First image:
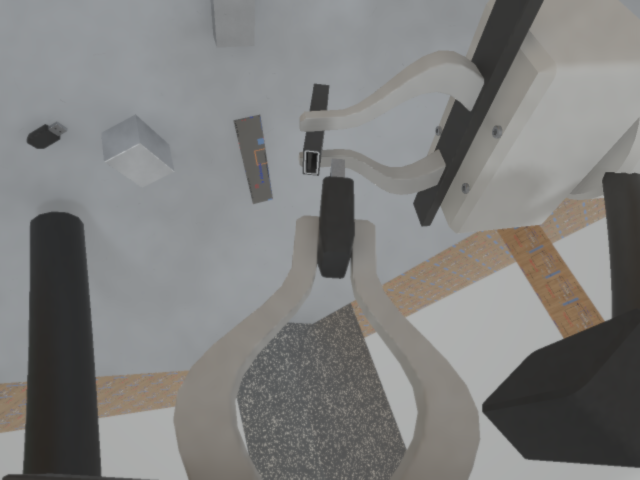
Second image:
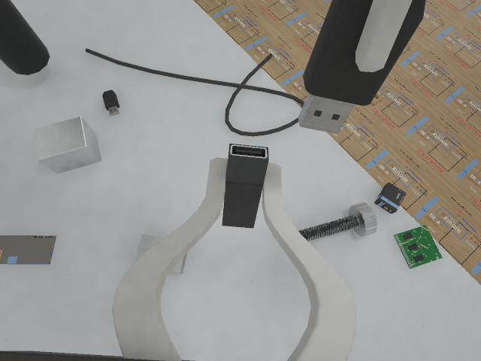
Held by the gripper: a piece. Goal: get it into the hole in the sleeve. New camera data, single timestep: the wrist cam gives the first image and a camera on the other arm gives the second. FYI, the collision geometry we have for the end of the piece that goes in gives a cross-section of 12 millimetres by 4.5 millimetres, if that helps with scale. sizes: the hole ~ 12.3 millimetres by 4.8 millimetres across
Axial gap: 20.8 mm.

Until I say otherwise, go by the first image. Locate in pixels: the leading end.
(336, 172)
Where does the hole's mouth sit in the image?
(311, 162)
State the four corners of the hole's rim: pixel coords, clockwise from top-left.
(306, 151), (317, 152), (316, 173), (305, 172)
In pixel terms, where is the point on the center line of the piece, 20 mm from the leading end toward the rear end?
(335, 214)
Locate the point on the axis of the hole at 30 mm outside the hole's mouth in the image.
(303, 221)
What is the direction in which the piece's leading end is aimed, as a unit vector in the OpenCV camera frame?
[0.04, -0.77, 0.63]
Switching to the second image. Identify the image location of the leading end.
(317, 126)
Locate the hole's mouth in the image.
(248, 151)
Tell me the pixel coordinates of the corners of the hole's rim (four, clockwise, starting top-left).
(232, 145), (265, 149), (265, 157), (231, 154)
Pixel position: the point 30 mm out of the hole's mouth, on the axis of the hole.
(260, 73)
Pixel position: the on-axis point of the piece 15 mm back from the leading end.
(340, 81)
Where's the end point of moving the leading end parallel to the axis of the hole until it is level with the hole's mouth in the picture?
(300, 175)
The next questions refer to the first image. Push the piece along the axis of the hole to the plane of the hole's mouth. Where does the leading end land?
(340, 131)
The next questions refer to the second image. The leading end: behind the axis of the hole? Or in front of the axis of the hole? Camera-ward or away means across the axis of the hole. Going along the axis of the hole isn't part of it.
in front
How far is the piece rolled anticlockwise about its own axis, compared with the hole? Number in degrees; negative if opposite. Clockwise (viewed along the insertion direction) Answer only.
0
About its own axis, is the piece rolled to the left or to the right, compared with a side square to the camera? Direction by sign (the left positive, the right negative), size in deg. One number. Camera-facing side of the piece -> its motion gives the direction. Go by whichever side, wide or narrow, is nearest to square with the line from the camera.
-23
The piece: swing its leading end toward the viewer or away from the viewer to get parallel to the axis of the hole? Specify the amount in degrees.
1° toward
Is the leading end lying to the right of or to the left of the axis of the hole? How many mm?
20 mm right
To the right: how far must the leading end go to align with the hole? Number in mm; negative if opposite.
-20
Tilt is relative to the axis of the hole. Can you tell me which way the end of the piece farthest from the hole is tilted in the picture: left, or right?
Right
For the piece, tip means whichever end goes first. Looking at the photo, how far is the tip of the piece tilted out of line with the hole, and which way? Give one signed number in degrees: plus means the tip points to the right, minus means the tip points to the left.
-6°
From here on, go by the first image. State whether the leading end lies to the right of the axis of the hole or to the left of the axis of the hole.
right
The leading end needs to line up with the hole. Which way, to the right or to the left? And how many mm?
10 mm left
